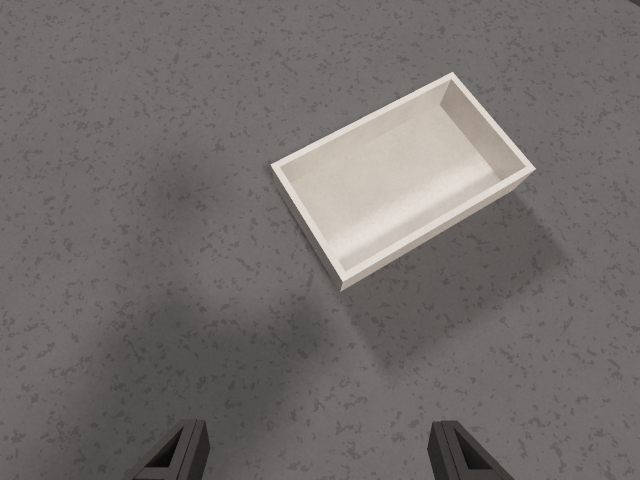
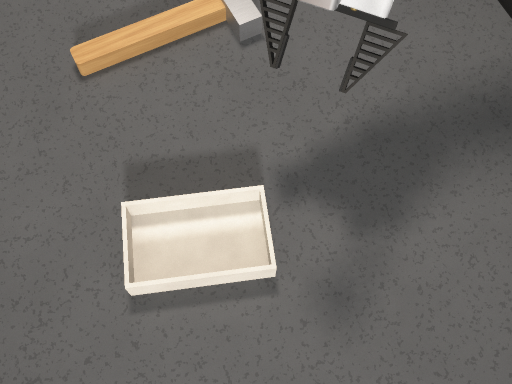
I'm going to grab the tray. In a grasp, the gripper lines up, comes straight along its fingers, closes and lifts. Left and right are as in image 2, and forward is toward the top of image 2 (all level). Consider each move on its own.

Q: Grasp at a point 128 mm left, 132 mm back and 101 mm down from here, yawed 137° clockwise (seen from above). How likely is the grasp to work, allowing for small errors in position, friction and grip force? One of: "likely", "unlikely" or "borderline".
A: unlikely

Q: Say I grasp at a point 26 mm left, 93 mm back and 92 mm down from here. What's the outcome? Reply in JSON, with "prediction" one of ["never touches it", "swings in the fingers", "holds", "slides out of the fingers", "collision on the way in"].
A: {"prediction": "never touches it"}

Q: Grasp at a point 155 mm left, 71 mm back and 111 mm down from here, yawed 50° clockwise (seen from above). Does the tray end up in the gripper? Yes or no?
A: Yes

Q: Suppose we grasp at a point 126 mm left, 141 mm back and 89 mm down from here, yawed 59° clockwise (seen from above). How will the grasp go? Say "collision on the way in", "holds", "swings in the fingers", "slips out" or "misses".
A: misses

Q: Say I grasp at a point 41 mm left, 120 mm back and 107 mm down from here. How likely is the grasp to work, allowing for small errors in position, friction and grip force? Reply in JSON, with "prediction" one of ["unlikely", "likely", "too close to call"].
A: {"prediction": "likely"}

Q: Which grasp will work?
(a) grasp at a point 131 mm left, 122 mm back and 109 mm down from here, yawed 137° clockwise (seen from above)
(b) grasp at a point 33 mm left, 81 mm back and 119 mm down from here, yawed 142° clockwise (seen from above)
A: (b)

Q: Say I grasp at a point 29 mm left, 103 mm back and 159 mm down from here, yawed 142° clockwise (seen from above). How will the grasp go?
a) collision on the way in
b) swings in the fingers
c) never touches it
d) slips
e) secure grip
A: a

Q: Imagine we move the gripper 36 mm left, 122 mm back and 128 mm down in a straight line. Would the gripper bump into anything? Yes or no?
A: Yes
